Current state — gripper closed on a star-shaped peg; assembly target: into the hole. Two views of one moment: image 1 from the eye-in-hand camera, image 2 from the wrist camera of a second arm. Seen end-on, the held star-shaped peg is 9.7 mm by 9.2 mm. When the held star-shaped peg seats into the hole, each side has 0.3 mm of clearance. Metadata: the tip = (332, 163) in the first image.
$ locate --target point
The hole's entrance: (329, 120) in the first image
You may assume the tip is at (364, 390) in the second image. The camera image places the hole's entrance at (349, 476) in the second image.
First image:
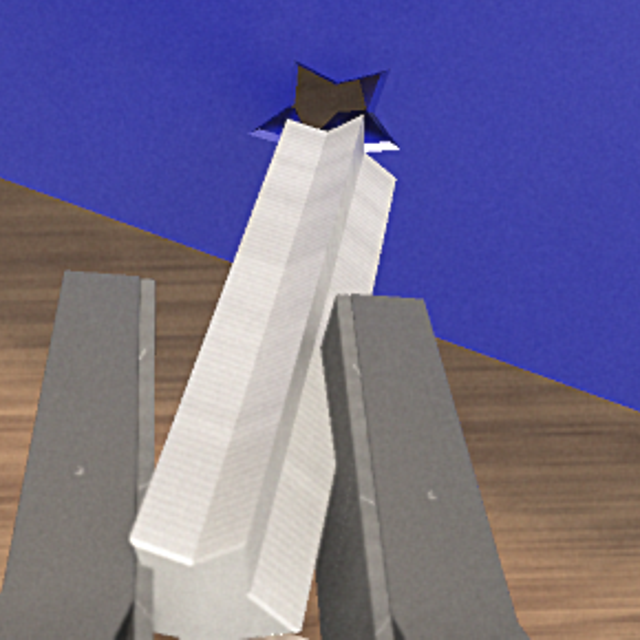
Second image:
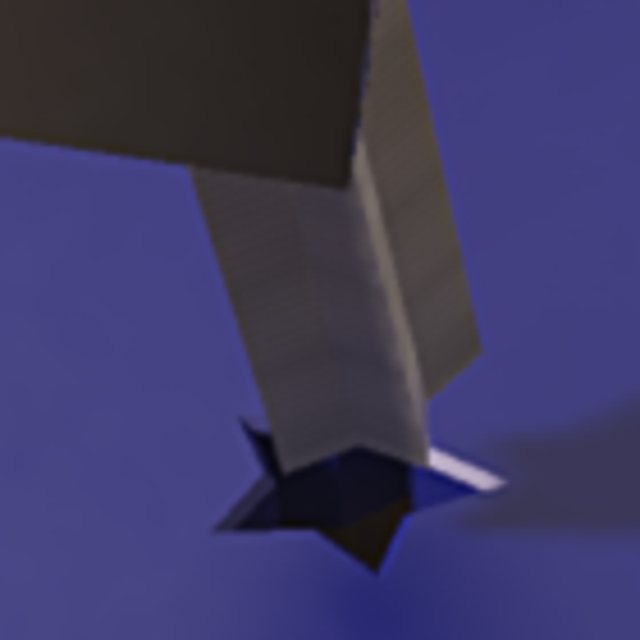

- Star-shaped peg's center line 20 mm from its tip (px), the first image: (292, 299)
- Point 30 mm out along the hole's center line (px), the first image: (381, 376)
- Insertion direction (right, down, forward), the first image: [-0.02, -0.54, 0.84]
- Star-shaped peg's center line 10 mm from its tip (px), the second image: (324, 239)
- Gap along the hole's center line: 5 mm
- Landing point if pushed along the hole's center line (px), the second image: (370, 479)
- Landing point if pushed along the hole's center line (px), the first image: (325, 129)
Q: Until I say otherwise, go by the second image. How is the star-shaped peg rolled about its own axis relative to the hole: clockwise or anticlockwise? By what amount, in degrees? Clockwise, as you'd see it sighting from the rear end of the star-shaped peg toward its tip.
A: 19° anticlockwise
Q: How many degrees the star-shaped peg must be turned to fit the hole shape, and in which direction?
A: 19° clockwise
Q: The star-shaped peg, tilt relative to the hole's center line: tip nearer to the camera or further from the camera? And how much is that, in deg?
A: 15° further
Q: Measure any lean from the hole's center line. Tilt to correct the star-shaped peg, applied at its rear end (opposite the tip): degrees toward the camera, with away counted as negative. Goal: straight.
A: -15°
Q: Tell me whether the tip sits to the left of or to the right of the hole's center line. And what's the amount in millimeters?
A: 1 mm right
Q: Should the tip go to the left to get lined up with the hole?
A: Yes
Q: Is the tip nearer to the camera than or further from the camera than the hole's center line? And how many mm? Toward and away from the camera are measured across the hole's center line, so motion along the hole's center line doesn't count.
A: 0 mm
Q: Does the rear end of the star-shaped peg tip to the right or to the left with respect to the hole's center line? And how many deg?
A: 7° left
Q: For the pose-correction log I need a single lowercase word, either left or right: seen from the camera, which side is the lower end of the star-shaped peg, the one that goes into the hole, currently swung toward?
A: right
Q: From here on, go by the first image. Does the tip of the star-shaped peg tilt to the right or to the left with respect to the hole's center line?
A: Right
